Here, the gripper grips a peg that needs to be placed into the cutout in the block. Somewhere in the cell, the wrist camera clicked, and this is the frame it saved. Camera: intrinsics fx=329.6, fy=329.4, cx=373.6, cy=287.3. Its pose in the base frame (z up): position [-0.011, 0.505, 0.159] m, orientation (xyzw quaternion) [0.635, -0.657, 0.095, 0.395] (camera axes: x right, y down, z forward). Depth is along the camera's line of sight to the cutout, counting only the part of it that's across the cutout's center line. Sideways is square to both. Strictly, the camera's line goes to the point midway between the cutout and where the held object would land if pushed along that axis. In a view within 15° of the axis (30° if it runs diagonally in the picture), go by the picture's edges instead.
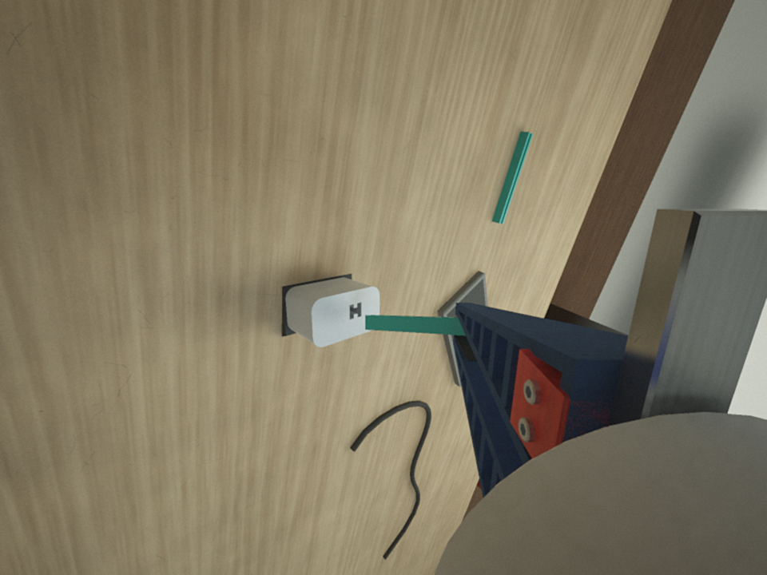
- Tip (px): (368, 322)
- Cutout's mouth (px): (355, 310)
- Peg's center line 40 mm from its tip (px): (438, 325)
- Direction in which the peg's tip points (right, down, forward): [-0.86, 0.02, 0.51]
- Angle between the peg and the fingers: 61°
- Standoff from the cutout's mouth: 11.4 mm
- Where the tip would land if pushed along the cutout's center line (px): (355, 316)
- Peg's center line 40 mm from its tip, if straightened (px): (424, 346)
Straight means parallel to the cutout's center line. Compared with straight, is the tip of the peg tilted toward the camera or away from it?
The tip is tilted 13° toward the camera.
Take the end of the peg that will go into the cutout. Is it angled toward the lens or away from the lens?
Toward the lens
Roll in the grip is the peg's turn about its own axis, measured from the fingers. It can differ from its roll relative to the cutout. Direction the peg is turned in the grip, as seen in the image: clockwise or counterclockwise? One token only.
clockwise
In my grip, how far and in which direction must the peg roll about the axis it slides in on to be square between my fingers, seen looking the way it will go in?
17° counterclockwise
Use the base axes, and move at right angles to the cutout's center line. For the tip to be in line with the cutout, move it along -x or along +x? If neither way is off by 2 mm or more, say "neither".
+x
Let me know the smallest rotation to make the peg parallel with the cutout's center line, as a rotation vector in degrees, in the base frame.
[-20, -9, 4]
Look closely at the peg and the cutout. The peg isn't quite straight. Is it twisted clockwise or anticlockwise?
clockwise
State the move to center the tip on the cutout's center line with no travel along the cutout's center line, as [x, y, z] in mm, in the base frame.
[3.4, 0.1, -0.6]
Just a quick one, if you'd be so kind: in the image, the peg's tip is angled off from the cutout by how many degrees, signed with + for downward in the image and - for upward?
+18°
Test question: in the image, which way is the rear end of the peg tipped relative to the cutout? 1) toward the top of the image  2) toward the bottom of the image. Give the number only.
1
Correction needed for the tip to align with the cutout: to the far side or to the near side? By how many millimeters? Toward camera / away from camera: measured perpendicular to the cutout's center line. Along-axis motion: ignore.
Near side, 1.9 mm
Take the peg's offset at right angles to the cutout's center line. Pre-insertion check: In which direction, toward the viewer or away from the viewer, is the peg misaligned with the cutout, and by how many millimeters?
Away from the viewer, 1.9 mm
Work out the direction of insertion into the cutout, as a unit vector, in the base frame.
[-0.18, 0.00, -0.98]
